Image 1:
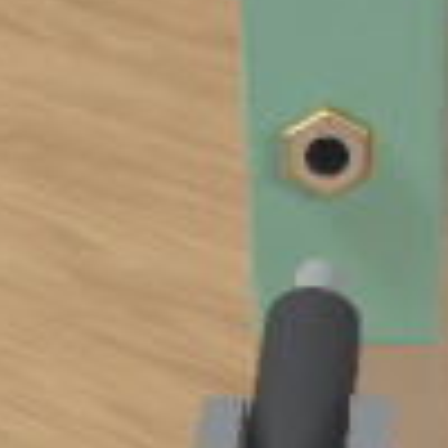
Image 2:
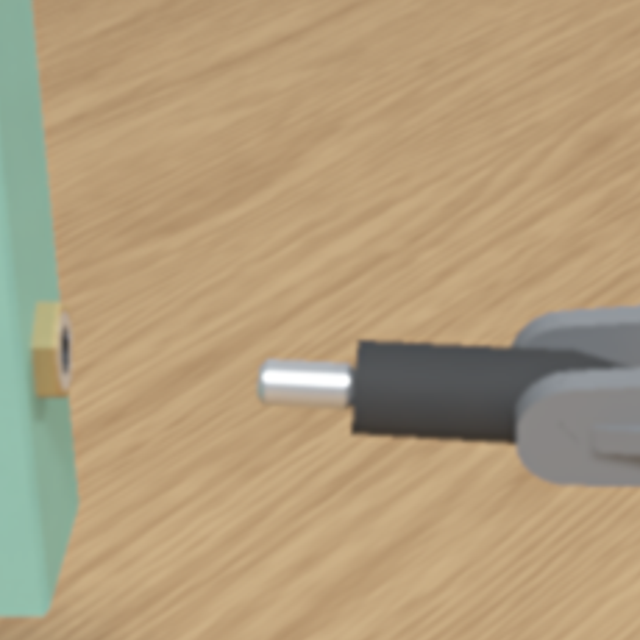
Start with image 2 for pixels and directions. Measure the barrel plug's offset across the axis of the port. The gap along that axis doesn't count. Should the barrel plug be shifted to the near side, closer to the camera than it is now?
Yes
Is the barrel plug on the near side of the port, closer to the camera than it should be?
No
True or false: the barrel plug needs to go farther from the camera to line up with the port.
False
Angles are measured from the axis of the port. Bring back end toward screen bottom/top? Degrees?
Toward screen top, 4°
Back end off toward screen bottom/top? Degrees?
Toward screen bottom, 4°
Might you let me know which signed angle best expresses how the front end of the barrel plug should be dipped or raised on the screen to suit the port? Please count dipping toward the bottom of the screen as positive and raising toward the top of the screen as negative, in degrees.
+4°
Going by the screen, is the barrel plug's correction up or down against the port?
The correction is up on the screen.
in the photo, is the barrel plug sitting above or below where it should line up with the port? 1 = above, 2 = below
2
